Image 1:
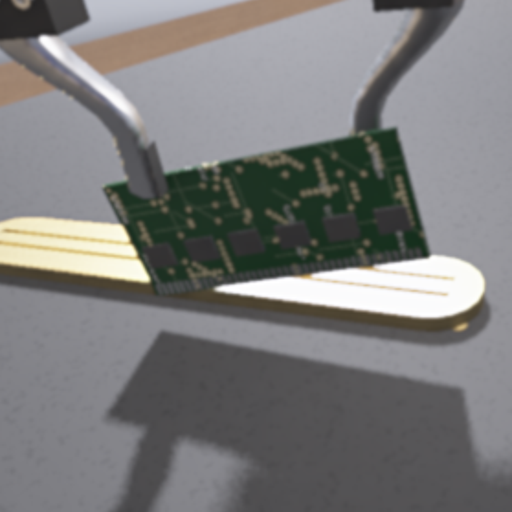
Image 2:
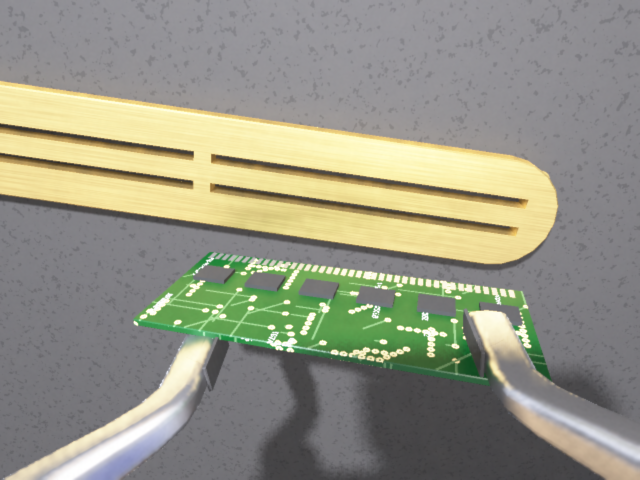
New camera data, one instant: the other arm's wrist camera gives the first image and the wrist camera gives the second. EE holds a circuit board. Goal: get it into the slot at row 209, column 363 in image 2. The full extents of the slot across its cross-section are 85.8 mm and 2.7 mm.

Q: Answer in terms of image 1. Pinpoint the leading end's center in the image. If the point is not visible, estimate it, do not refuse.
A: [285, 278]
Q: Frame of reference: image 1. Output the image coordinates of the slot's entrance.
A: [312, 279]
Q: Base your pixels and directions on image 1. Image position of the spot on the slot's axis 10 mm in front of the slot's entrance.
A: [307, 251]
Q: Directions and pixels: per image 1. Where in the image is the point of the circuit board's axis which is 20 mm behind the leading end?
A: [260, 215]
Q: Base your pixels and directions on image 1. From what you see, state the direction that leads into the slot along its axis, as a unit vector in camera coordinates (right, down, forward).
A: [0.08, 0.86, 0.50]
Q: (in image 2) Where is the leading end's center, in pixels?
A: [354, 272]
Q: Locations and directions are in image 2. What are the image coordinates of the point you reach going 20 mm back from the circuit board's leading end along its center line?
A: [338, 311]
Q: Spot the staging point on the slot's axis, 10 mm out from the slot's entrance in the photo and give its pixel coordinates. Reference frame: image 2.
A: [365, 223]
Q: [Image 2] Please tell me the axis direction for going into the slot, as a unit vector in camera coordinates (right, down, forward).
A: [0.06, -0.42, 0.91]
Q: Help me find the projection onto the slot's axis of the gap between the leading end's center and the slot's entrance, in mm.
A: 9.9
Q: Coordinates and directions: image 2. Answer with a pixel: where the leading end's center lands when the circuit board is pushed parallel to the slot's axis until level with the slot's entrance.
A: [353, 255]
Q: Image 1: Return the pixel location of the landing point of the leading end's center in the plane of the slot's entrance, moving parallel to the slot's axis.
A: [290, 306]
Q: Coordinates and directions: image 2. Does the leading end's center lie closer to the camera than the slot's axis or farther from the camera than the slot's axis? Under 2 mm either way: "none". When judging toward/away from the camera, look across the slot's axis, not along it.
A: farther
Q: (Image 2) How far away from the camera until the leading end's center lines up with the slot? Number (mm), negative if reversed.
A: -14.1
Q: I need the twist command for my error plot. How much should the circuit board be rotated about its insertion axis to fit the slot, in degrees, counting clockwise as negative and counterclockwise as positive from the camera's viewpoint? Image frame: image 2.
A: -7°
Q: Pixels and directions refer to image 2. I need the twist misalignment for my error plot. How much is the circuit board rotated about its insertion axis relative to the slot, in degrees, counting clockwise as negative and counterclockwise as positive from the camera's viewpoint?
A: 7°
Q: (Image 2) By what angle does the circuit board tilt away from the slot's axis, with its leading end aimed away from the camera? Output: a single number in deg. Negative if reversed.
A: 3
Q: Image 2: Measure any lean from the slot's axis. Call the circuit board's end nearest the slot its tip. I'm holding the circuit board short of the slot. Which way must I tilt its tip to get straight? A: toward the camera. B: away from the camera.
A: A
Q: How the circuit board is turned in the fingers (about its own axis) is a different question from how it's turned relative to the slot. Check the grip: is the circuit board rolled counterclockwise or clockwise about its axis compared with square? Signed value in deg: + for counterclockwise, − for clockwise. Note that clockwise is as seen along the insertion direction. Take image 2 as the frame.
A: -8
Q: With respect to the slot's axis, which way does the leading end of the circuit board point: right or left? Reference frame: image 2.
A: right
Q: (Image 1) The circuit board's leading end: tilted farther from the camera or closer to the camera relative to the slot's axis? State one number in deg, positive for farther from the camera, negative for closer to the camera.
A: -6
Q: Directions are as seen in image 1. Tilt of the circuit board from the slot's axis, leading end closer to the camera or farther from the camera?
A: closer
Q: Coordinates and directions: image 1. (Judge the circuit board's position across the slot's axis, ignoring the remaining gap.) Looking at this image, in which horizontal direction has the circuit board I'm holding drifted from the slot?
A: To the left.
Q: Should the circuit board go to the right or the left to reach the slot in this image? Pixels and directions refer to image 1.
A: The right
